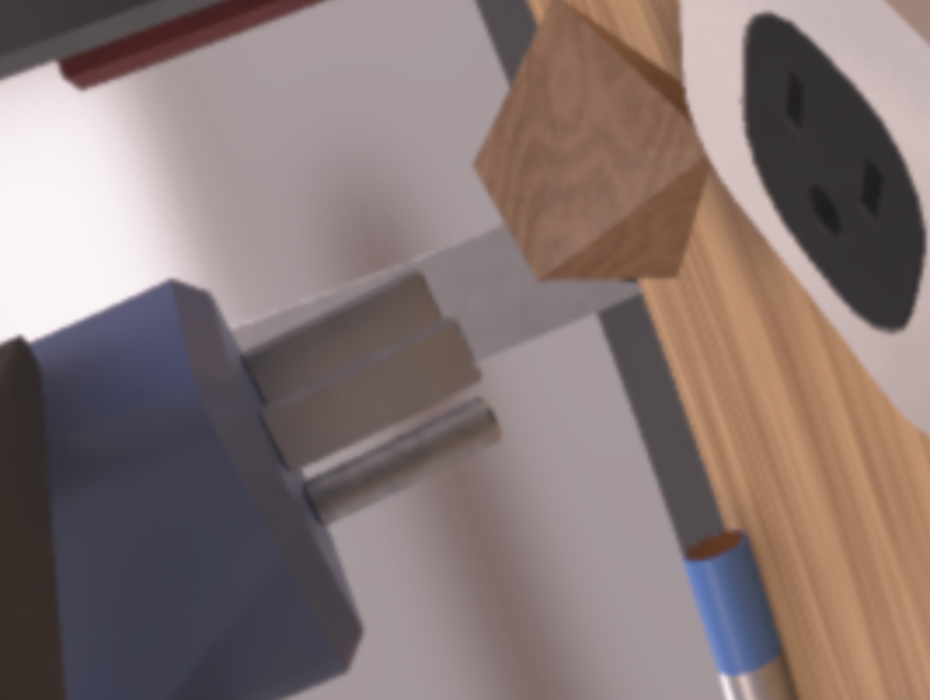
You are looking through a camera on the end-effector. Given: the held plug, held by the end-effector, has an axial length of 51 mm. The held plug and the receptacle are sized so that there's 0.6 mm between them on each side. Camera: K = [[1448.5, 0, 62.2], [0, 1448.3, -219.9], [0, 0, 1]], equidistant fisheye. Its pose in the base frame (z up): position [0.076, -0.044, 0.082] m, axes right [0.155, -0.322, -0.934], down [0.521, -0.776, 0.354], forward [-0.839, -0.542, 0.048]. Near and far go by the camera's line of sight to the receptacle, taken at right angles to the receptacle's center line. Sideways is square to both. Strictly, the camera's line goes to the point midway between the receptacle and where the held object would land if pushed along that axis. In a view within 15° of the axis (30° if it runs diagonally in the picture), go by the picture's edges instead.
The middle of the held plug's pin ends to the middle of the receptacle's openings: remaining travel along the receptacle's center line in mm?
39 mm

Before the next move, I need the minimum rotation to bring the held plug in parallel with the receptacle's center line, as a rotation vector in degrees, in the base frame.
[-3, 0, 0]

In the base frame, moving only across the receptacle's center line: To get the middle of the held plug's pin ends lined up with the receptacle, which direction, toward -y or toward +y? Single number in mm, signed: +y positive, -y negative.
-1

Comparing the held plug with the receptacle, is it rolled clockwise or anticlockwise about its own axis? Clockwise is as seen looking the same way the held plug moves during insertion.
anticlockwise

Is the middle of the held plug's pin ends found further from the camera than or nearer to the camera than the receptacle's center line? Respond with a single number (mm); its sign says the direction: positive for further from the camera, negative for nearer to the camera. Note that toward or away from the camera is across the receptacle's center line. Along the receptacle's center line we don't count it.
-1

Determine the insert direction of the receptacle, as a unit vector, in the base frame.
[-0.09, 0.00, -1.00]

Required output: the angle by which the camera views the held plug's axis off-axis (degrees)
86°

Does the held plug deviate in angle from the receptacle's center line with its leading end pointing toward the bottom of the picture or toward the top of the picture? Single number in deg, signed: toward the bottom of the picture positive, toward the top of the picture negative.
-1

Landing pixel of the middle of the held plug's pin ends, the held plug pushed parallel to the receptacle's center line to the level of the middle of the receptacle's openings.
(829, 170)

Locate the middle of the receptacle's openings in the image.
(826, 177)

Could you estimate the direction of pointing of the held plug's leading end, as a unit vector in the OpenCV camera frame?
[0.90, -0.44, 0.00]

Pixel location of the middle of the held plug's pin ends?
(470, 366)

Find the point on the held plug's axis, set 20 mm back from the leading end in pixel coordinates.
(268, 464)

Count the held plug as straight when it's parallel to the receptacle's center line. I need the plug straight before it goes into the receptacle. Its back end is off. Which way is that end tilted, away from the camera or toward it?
Away from the camera.

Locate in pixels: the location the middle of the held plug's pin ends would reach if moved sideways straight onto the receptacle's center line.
(470, 370)

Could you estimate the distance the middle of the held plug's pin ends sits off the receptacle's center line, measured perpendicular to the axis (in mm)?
1 mm
